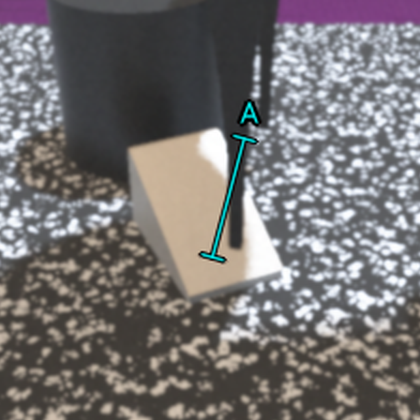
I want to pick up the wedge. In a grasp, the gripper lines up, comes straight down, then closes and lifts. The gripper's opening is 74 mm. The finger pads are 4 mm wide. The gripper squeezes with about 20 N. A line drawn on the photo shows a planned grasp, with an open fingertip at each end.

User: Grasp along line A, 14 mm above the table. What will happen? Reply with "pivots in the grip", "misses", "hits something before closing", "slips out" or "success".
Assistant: slips out
